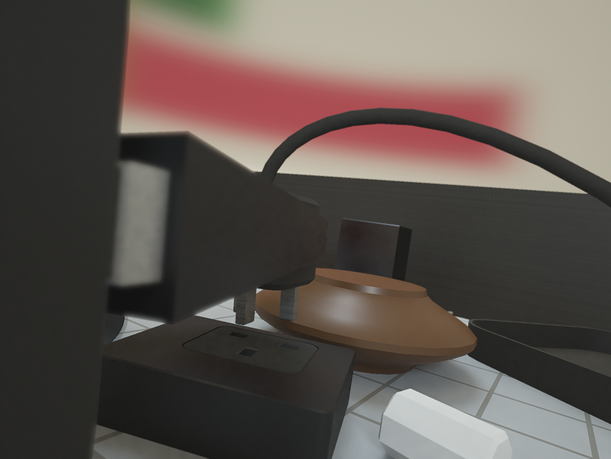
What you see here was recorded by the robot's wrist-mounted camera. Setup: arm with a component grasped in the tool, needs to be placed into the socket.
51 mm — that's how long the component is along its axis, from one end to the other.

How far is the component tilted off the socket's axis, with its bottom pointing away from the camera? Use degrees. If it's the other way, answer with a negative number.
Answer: -1
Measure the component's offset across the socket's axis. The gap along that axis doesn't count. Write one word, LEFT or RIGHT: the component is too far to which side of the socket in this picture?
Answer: LEFT
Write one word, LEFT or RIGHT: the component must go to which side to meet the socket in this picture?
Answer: RIGHT
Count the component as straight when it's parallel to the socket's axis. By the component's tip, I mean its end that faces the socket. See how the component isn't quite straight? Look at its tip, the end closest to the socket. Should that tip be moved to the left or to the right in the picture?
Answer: Left
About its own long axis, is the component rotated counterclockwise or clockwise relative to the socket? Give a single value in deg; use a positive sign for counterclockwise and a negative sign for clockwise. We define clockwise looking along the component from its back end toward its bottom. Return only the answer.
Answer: -8
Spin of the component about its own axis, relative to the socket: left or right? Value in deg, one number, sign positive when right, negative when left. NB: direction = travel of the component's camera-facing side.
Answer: -8
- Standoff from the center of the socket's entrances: 7.2 mm
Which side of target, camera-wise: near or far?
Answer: Far.
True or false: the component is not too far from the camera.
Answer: False
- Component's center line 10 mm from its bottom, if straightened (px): [257, 295]
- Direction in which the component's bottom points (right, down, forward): [-0.07, 1.00, -0.02]
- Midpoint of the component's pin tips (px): [253, 319]
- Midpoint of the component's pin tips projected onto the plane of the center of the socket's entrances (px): [251, 337]
